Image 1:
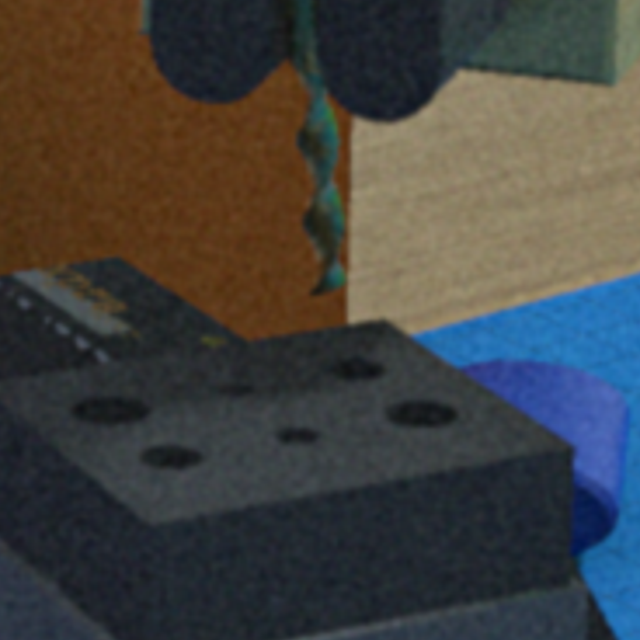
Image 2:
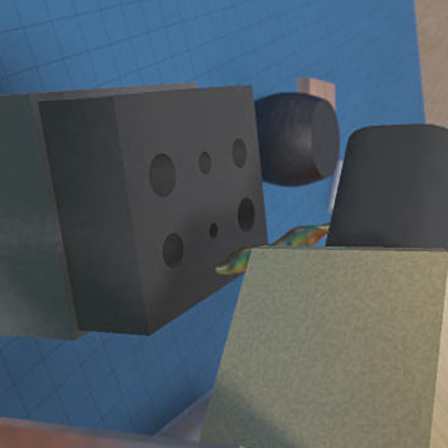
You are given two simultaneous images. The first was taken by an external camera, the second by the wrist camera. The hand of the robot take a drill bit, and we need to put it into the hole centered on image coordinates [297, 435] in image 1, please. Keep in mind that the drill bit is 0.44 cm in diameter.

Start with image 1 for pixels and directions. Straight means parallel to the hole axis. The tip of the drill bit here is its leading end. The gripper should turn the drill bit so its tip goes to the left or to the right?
So the tip goes to the left.

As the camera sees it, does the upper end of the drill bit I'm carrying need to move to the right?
Yes

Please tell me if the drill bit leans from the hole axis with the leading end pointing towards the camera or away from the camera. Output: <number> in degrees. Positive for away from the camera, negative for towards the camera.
+22.5

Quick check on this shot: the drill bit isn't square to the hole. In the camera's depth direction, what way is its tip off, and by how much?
Away from the camera, 22.5°

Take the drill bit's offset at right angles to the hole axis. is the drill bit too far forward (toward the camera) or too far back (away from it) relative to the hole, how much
too far back, 21.2 mm

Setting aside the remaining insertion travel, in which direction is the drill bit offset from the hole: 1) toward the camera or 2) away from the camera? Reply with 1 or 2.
2
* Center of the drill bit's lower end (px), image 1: (327, 286)
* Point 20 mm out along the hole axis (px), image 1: (301, 246)
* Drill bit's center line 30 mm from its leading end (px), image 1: (310, 63)
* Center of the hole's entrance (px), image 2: (205, 163)
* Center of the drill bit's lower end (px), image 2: (220, 268)
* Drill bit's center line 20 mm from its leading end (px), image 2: (321, 230)
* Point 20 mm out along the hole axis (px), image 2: (298, 161)
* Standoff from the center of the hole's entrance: 8.2 mm
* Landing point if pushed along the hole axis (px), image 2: (181, 266)
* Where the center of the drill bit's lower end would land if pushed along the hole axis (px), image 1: (325, 360)

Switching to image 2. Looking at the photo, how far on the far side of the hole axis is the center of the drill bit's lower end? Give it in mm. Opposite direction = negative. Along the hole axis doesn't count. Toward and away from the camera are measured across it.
-7.8

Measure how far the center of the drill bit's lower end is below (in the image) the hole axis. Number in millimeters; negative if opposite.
+19.9
